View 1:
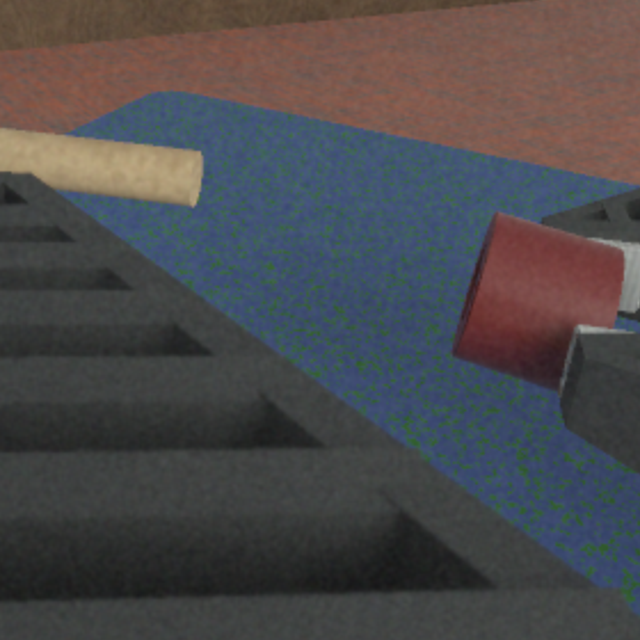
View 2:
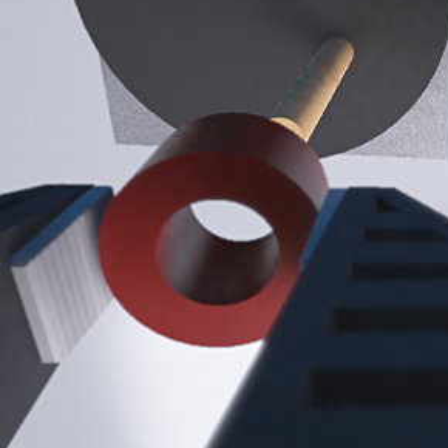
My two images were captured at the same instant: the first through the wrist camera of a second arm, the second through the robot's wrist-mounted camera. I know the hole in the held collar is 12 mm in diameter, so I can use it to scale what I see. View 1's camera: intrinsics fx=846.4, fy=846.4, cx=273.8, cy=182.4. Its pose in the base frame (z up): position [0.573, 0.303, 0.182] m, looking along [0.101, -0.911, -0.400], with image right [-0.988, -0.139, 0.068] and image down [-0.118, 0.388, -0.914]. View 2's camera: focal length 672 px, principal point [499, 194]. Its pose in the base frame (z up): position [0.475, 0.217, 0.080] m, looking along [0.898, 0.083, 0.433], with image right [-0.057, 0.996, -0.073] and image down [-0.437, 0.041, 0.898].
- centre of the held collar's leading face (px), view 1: [473, 283]
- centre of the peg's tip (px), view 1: [196, 178]
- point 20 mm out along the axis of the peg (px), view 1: [325, 194]
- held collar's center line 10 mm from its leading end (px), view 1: [541, 304]
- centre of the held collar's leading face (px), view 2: [240, 197]
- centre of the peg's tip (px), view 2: [281, 139]
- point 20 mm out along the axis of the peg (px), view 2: [253, 183]
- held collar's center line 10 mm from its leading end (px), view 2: [229, 226]
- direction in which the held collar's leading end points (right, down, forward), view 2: [-0.23, -0.33, 0.92]
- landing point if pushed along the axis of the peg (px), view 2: [307, 95]
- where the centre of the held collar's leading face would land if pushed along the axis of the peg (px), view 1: [186, 246]
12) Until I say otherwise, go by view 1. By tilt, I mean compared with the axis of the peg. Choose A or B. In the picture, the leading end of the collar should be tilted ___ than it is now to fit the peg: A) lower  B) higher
A
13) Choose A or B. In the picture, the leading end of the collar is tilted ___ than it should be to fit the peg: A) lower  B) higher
B
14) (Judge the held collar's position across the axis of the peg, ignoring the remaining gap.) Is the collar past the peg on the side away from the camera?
No
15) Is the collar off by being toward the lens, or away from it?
Toward the lens, 0.7 mm.
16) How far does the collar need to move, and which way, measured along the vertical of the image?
10.5 mm toward the top
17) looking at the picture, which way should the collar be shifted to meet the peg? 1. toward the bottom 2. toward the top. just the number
2
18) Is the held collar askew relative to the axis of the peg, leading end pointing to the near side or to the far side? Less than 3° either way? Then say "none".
far side
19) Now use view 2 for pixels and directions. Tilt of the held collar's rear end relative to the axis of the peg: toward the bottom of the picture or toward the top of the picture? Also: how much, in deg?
up, 6.1°
